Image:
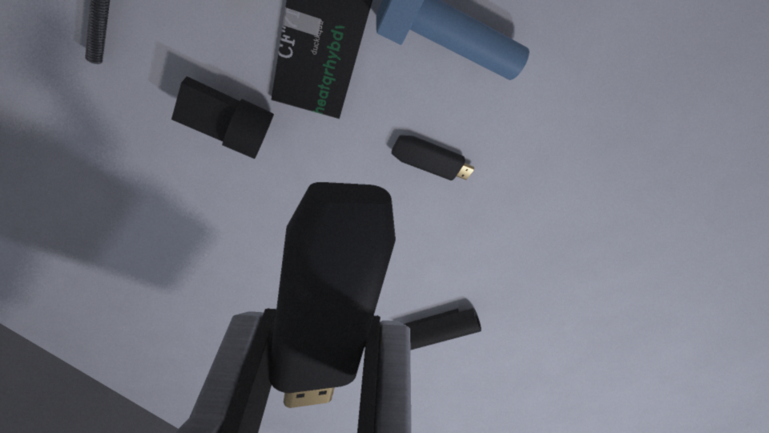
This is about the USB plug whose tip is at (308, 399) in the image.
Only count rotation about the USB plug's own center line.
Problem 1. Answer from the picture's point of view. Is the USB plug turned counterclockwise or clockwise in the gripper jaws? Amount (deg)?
Counterclockwise, 19 degrees
